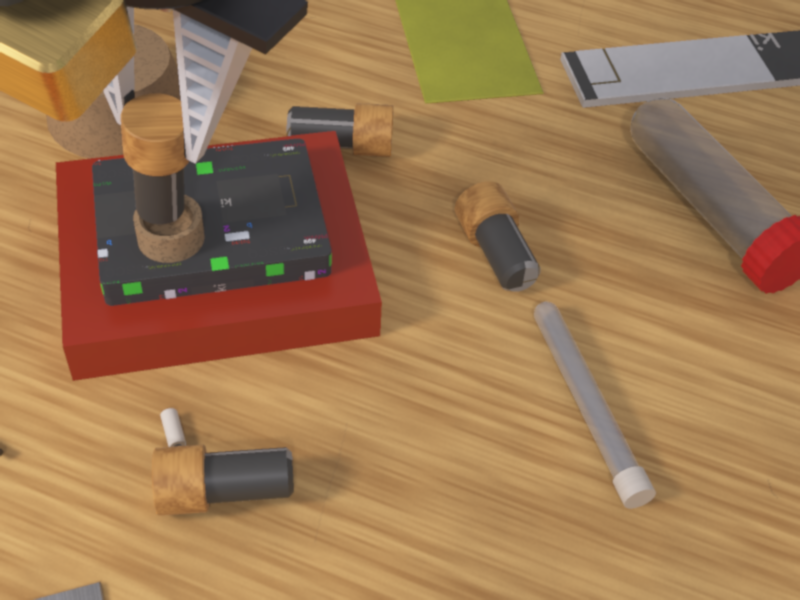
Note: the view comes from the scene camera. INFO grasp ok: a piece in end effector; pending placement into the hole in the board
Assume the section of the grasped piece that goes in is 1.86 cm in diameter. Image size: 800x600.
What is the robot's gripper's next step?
Tilt the piece's top 4 deg left and 4 deg farther from the camera, pivoting on its tip. Shift the piece 2.3 mm right and 2.9 mm farther from the camera. Then guide it straight in.
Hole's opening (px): (167, 215)
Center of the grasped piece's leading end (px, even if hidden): (160, 209)
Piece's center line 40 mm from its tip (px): (156, 136)
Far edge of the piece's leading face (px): (158, 195)
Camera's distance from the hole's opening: 45.9 cm
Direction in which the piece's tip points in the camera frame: [-0.14, 0.59, 0.79]
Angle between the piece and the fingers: 0 deg
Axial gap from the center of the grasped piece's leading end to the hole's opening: 6.7 mm
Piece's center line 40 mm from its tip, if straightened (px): (147, 131)
